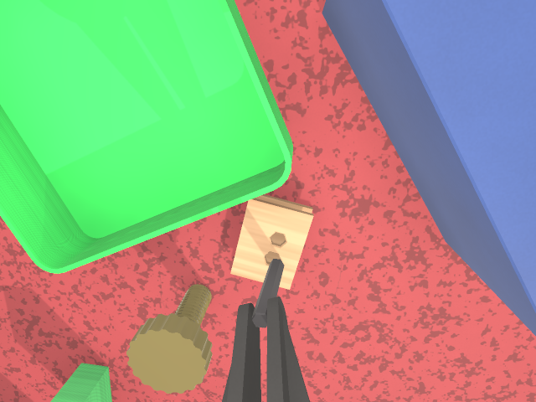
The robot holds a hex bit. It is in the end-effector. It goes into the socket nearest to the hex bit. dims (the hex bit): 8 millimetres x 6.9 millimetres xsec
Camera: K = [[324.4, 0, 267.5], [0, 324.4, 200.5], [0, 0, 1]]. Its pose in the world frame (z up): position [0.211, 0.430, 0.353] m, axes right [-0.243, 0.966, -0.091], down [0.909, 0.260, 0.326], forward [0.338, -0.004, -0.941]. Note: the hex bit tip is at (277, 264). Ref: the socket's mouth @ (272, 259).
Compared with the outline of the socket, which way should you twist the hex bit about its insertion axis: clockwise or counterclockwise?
Twist it clockwise.
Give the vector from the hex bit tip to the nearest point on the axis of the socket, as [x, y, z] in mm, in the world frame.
[-1.6, -3.2, 0.0]
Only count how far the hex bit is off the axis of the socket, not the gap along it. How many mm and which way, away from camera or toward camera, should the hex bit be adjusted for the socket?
2.0 mm toward the camera.
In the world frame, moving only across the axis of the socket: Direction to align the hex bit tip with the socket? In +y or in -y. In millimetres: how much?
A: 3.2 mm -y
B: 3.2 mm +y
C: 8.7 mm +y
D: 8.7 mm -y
A
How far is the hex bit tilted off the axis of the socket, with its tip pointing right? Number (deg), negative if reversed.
5
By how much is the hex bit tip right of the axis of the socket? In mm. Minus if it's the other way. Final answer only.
2.9
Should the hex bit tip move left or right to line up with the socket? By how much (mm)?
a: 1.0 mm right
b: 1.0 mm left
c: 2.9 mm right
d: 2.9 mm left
d
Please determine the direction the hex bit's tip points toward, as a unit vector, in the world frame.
[0.00, 0.08, -1.00]
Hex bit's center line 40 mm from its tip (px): (263, 310)
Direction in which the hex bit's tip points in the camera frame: [0.17, -0.31, 0.94]
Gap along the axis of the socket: 1.0 mm
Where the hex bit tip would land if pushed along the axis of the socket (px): (277, 263)
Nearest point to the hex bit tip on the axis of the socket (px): (272, 260)
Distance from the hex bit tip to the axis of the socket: 3.5 mm
